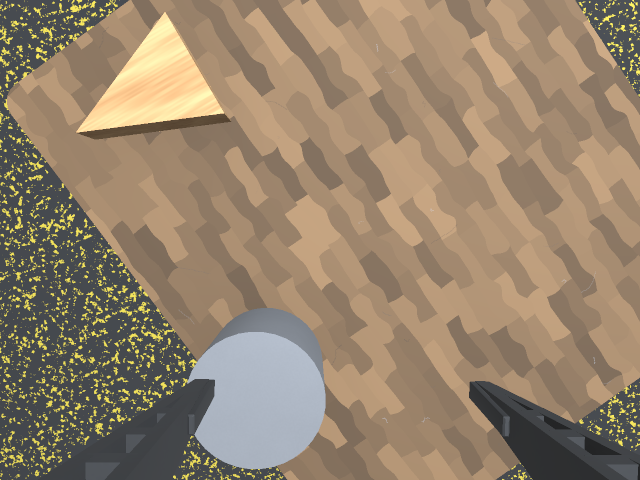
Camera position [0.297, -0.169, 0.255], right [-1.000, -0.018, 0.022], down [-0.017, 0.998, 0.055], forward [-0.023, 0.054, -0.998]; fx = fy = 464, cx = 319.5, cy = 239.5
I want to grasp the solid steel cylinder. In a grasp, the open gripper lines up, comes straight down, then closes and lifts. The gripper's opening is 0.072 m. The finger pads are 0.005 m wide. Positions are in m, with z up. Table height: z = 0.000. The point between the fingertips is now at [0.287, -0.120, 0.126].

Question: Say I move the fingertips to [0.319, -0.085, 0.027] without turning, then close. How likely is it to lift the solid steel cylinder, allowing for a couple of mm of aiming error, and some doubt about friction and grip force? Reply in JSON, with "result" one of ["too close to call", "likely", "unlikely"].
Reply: {"result": "likely"}

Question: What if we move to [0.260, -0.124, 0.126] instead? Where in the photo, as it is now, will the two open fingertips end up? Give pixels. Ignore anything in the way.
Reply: [309, 374] and [561, 376]

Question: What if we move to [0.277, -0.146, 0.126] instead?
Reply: [252, 294] and [507, 297]

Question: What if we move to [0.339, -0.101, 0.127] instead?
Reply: [25, 451] and [283, 452]
